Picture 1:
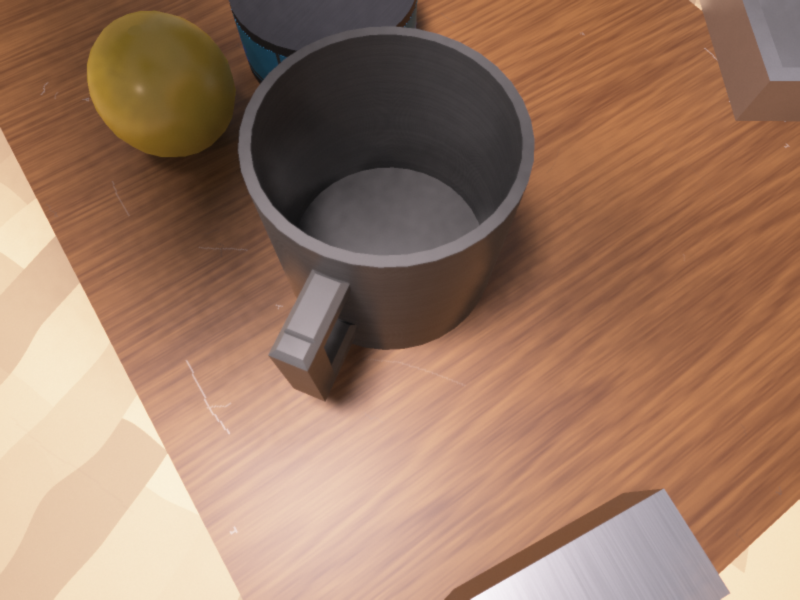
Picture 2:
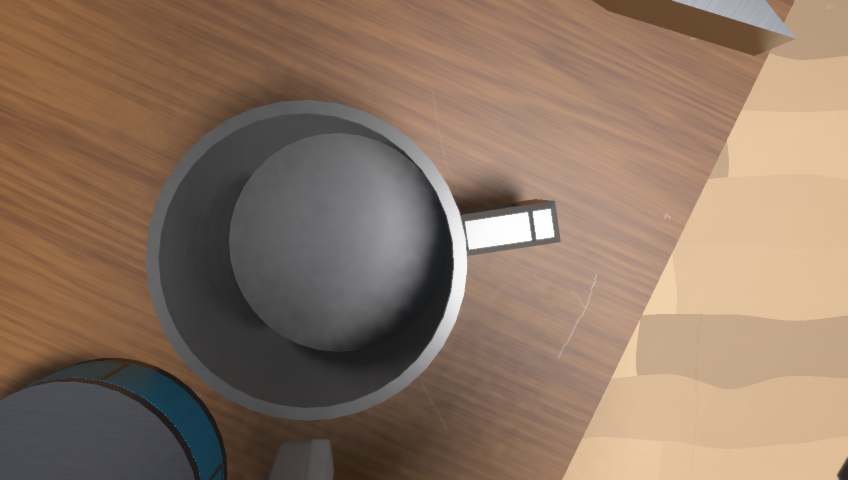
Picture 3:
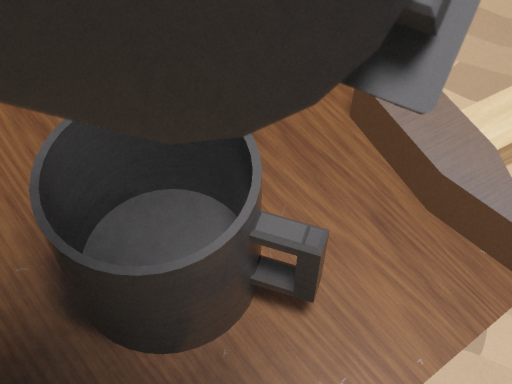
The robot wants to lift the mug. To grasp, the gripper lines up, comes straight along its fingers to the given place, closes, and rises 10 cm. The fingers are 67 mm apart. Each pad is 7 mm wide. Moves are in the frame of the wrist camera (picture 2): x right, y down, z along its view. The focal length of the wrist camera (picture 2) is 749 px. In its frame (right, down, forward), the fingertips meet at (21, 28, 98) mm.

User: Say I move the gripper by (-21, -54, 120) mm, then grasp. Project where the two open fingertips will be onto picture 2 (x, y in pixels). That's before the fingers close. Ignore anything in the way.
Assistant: (310, 149) and (539, 151)

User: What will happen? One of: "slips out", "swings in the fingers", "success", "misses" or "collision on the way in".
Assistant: success
